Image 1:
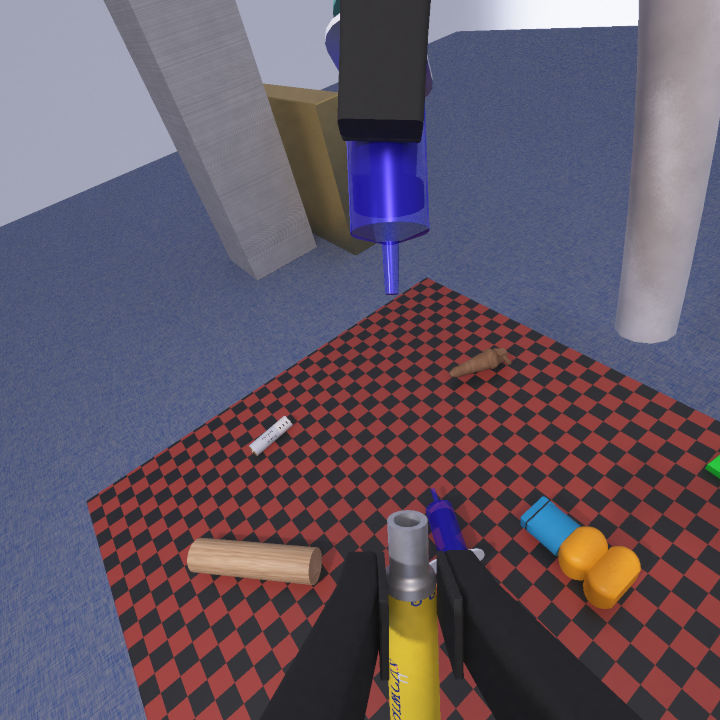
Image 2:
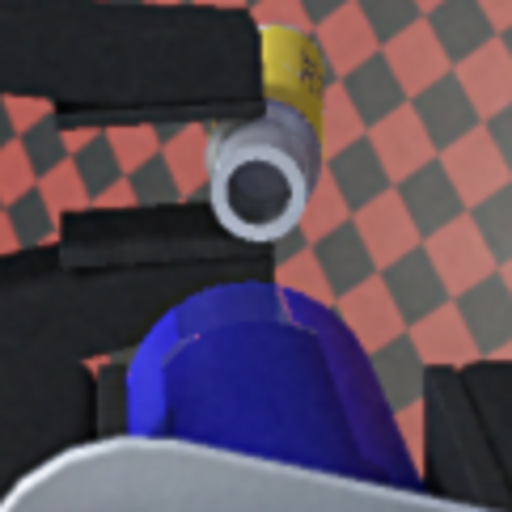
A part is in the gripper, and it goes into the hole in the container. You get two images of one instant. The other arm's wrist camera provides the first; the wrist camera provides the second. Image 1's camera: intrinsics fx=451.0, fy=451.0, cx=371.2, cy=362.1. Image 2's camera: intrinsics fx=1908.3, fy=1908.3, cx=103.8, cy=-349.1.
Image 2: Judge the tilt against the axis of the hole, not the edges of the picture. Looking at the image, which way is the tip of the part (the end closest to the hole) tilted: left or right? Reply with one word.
left

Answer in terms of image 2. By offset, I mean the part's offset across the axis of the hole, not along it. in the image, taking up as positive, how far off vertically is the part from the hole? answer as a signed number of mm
+1.7 mm

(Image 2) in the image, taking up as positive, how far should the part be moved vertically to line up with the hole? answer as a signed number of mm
-1.7 mm

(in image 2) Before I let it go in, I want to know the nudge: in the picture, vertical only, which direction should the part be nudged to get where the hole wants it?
Down
